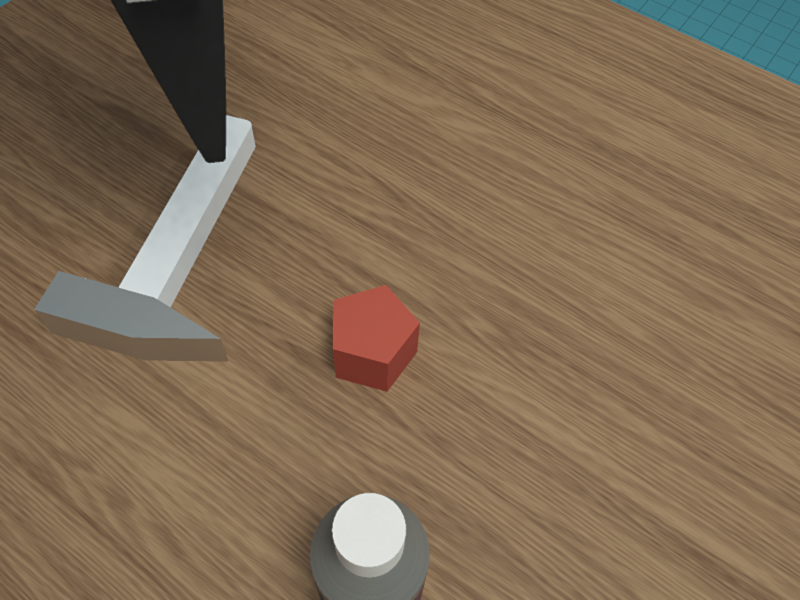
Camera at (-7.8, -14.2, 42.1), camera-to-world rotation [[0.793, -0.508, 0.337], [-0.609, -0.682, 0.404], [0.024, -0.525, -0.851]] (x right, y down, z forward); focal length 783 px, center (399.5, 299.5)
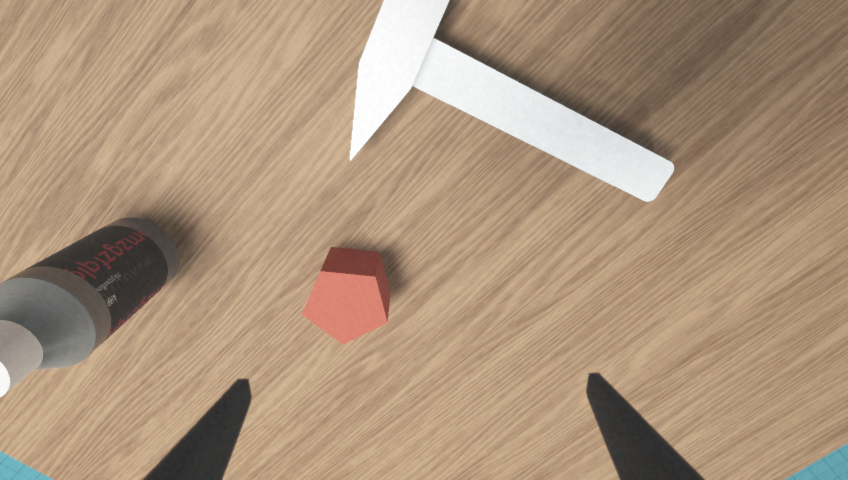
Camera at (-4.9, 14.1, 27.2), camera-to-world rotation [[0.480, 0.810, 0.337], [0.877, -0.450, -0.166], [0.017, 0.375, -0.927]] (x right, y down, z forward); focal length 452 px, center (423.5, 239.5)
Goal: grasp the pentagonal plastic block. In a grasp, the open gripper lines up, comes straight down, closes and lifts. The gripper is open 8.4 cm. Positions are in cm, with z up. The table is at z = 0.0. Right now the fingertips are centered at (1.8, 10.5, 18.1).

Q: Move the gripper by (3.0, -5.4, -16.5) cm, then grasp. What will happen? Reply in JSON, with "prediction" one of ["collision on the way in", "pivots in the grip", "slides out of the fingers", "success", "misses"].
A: {"prediction": "success"}

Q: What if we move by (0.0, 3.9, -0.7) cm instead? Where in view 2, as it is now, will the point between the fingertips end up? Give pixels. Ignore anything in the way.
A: (557, 303)

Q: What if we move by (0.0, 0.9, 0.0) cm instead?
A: (452, 371)
